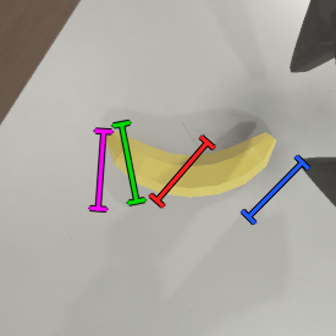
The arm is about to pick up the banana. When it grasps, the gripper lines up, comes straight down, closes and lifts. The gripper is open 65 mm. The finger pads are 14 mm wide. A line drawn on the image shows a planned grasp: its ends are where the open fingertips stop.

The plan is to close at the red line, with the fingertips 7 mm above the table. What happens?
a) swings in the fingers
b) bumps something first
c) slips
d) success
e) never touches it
d
